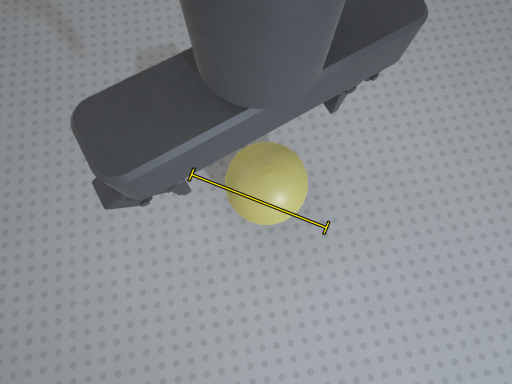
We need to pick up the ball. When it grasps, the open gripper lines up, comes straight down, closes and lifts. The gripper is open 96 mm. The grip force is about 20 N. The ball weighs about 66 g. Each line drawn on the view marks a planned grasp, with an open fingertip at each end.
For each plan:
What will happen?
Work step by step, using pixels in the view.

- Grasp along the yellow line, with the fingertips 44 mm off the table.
Open fingertips: (191, 174) and (326, 227)
Way in: clear.
The fingers overlap it by 13 mm from their tips.
They meet a corner or a slope.
That's too steep for friction to hold.
Answer: It slips out of the fingers as they lift.
